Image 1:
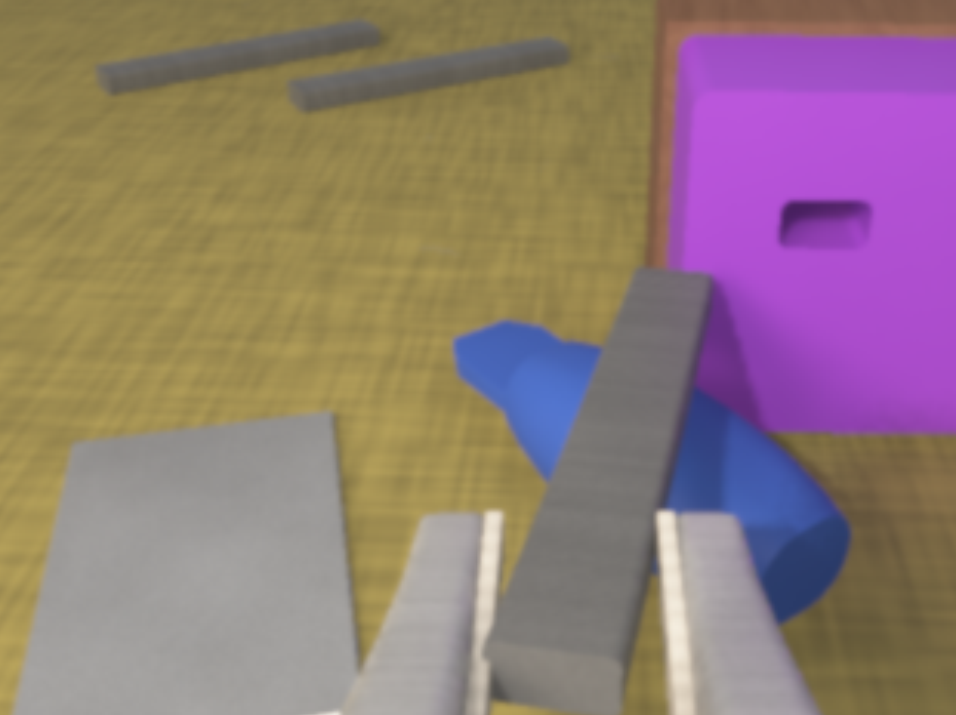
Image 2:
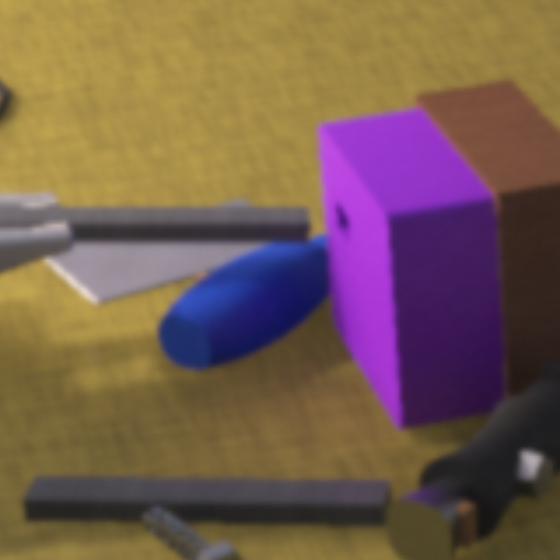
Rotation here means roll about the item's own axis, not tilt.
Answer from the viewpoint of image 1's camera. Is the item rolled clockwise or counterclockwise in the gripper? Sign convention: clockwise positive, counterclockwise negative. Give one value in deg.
1
